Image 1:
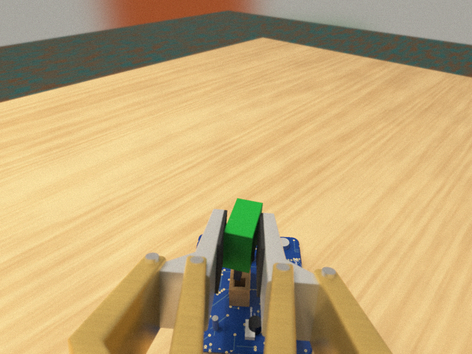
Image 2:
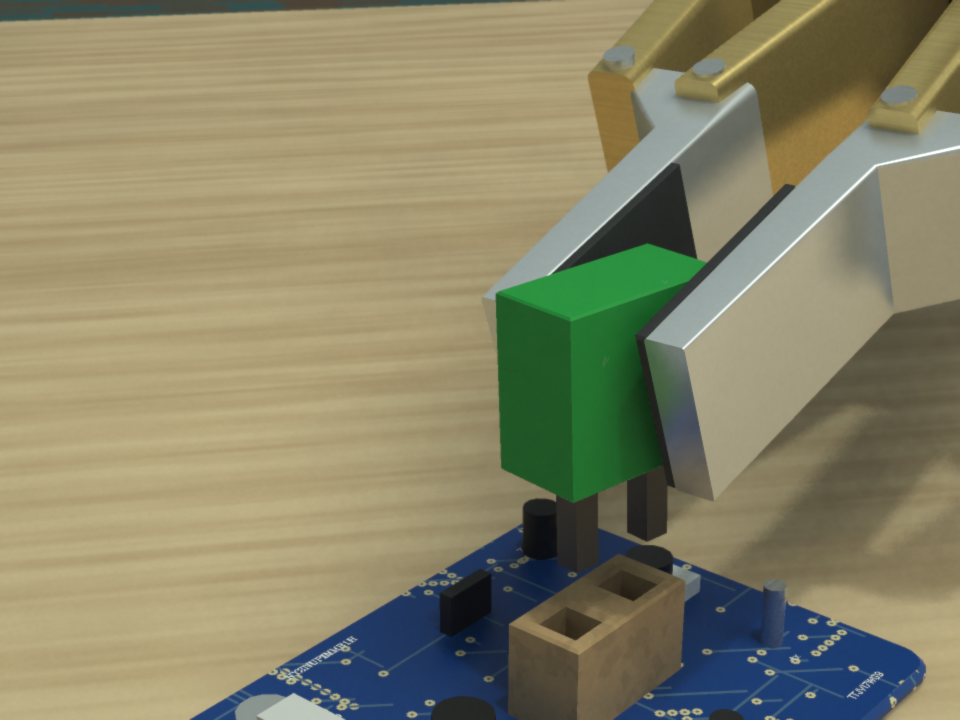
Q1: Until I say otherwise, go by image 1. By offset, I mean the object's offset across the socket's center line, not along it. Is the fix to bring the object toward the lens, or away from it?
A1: Away from the lens, 2.6 mm.
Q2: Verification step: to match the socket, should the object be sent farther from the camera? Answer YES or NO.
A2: YES
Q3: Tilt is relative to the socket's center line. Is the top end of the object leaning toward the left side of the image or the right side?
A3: Right side
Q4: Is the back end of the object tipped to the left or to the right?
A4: right
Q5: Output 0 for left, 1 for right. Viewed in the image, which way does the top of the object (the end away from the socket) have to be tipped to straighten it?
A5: 0
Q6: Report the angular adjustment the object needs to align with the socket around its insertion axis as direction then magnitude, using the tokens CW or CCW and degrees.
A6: CCW 10
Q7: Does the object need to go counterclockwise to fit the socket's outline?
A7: Yes
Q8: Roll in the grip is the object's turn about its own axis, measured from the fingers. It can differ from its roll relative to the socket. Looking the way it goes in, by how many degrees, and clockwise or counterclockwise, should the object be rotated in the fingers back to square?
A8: It should be rotated 10° counterclockwise back to square.
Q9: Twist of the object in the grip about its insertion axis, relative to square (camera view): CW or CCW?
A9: CW
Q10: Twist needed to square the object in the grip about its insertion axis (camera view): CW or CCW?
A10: CCW
